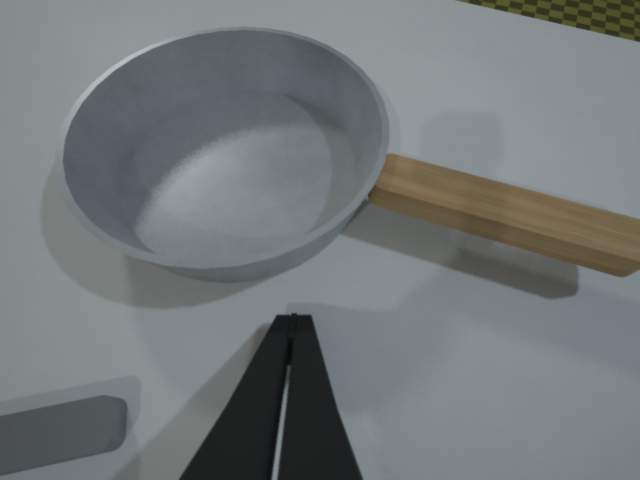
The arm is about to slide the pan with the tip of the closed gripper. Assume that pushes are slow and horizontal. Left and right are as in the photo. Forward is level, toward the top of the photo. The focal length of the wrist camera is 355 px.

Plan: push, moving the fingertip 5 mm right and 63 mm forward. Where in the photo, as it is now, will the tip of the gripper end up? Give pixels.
[308, 207]

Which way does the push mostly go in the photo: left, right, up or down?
up

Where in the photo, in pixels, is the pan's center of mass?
[252, 161]

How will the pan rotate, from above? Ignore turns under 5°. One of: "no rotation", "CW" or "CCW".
CCW
